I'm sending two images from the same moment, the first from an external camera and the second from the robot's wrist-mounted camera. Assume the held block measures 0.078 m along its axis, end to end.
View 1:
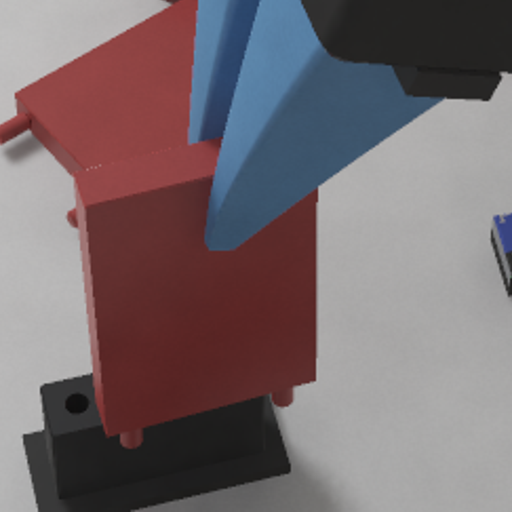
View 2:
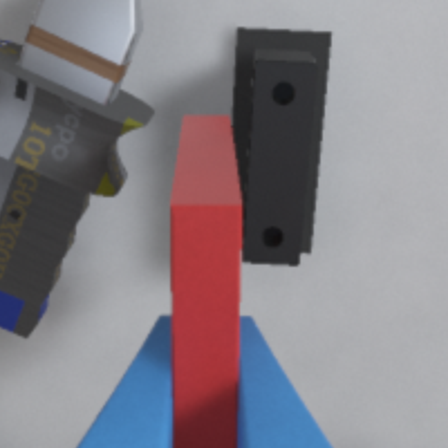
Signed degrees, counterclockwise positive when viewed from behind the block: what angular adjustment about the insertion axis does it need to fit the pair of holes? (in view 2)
-2
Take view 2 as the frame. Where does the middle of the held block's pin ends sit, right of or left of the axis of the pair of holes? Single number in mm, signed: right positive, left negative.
-15
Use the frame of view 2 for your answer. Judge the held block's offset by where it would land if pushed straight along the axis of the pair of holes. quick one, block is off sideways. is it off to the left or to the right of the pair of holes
to the left
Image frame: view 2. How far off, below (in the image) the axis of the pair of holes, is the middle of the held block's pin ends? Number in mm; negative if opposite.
8
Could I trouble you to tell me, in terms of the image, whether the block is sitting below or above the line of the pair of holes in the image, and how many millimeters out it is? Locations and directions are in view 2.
Below, 8 mm
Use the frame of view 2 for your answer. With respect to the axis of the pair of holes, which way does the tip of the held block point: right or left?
left
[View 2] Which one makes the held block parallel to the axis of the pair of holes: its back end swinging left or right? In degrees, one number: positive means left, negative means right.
3
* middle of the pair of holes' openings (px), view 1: (152, 386)
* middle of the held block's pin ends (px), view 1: (207, 420)
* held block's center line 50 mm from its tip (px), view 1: (200, 262)
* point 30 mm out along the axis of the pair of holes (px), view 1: (147, 301)
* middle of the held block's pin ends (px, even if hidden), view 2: (206, 208)
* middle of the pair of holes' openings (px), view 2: (278, 167)
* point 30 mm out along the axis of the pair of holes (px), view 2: (281, 202)
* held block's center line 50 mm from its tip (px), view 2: (205, 289)
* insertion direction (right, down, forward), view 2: [0.06, -0.37, 0.93]
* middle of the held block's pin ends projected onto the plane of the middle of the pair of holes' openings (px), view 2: (207, 200)
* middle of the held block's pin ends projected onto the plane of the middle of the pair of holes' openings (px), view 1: (208, 438)
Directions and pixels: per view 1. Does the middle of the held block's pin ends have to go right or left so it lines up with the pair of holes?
left
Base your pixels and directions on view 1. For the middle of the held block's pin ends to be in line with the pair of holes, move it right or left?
left
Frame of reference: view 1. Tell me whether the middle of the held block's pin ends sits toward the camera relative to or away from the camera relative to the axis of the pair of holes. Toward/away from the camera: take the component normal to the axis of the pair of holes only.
toward
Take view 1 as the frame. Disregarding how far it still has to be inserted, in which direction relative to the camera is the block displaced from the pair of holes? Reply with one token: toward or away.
toward
